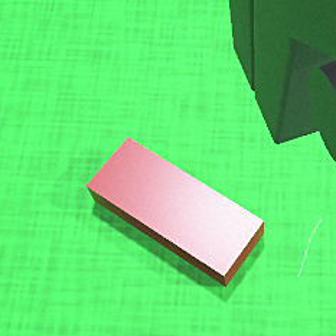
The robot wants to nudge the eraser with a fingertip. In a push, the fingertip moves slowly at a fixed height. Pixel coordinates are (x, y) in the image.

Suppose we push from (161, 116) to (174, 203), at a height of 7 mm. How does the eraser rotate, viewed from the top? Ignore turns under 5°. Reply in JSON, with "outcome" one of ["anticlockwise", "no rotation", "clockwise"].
{"outcome": "anticlockwise"}
